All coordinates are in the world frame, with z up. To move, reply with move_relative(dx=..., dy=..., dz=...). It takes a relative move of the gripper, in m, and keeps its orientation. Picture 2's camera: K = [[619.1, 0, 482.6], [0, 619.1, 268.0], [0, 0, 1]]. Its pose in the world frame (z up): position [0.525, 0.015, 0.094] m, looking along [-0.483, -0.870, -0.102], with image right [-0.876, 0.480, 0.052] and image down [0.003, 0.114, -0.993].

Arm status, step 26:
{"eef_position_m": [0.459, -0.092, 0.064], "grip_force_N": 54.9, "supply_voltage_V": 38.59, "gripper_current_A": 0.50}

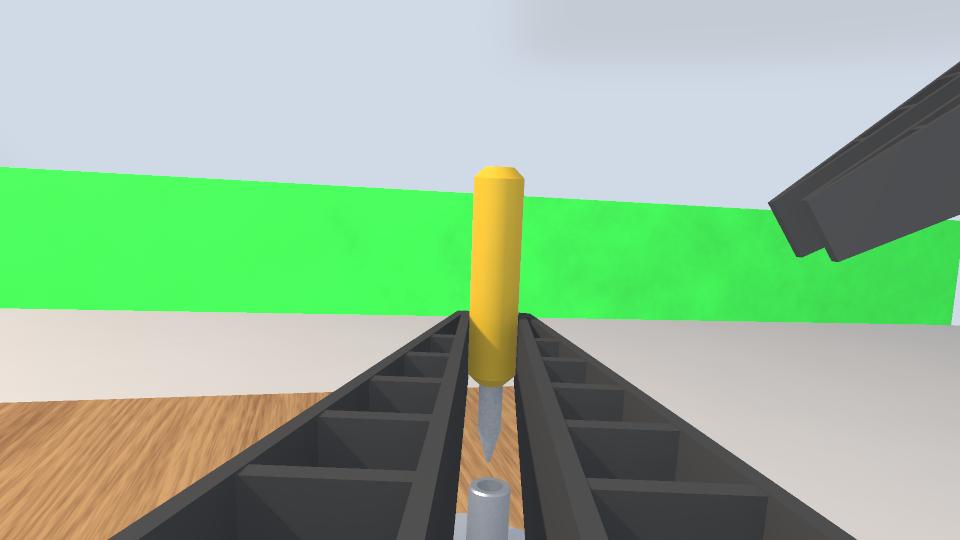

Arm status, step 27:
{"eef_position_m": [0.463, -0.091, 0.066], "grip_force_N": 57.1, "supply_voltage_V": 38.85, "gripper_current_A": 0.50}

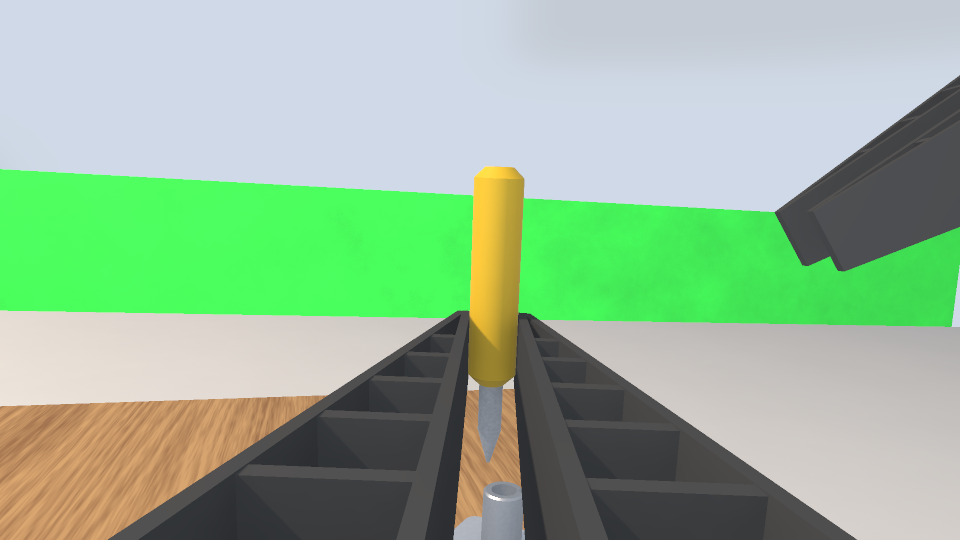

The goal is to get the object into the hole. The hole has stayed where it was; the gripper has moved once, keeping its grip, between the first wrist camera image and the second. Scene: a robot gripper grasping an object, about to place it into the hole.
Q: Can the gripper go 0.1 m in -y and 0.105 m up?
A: move_relative(dx=0.000, dy=-0.100, dz=0.105)
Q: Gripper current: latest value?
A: 0.50 A
